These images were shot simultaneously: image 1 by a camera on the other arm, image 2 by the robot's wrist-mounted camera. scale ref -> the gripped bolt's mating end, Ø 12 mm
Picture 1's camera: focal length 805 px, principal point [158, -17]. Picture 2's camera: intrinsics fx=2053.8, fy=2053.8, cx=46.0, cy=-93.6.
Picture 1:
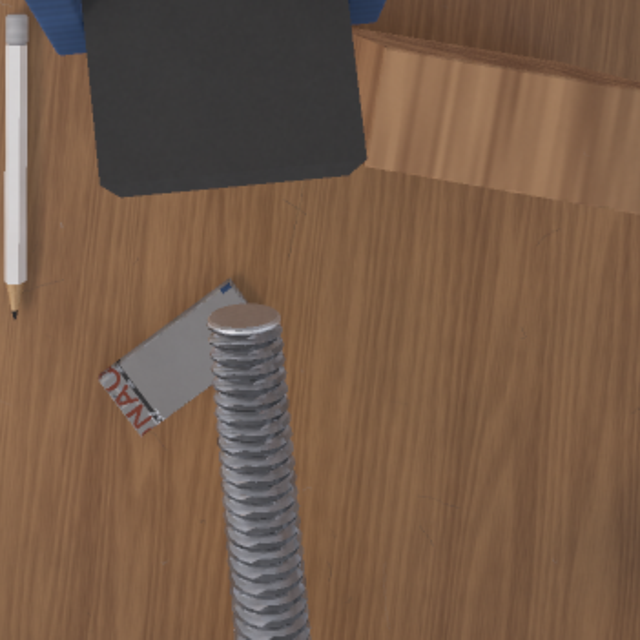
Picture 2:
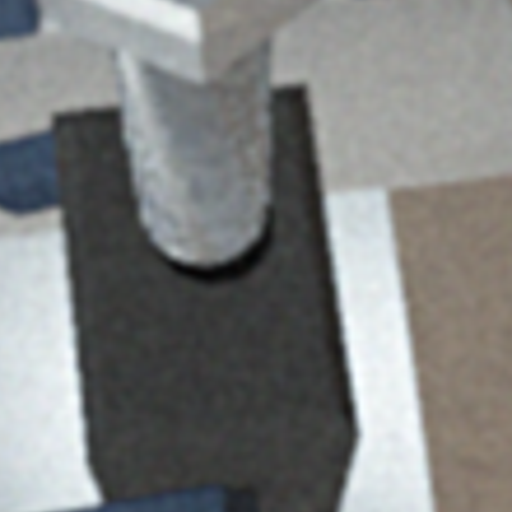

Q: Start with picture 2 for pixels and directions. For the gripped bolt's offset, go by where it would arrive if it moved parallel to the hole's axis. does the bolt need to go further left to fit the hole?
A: no

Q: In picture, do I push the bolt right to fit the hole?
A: Yes

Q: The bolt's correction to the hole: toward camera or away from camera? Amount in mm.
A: Away from camera, 4.1 mm.

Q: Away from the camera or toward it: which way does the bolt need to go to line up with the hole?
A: away

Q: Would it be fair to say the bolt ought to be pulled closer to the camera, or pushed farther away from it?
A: pushed
